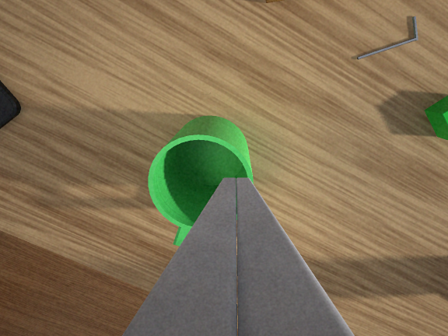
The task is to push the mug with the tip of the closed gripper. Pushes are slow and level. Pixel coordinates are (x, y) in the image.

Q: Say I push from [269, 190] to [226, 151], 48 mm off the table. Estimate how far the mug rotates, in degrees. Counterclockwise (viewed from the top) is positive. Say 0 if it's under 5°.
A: 38
